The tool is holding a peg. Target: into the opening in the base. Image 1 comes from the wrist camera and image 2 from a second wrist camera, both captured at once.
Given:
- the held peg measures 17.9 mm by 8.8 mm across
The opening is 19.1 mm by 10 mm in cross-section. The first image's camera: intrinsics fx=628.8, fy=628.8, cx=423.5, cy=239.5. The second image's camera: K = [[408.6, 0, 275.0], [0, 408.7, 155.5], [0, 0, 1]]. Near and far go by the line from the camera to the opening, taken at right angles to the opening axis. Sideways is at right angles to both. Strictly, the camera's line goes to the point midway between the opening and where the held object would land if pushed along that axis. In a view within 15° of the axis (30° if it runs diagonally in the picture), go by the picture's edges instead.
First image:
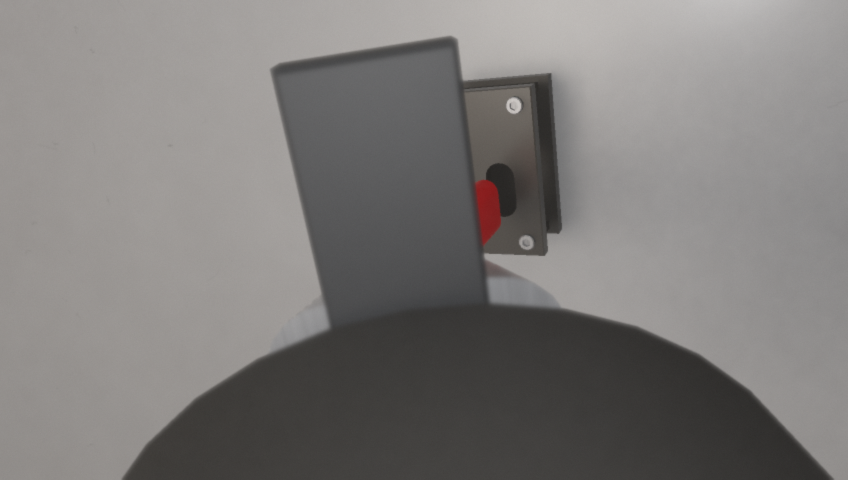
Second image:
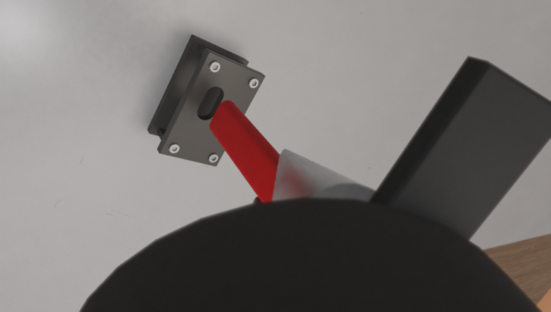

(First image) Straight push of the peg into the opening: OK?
Yes. It's lined up and straight, so guide it straight in.
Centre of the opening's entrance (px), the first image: (501, 190)
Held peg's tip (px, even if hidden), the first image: (487, 205)
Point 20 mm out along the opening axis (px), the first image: (481, 210)
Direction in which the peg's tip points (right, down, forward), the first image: [0.41, -0.38, 0.83]
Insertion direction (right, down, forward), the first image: [0.42, -0.38, 0.83]
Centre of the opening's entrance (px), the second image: (210, 103)
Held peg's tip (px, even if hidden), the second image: (221, 115)
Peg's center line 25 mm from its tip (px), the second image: (242, 142)
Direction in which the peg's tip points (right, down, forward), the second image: [-0.46, -0.53, 0.71]
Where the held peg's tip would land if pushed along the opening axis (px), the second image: (211, 103)
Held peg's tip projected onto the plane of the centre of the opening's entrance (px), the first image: (501, 191)
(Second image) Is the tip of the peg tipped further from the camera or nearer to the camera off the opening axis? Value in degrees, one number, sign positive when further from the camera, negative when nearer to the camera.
0.0
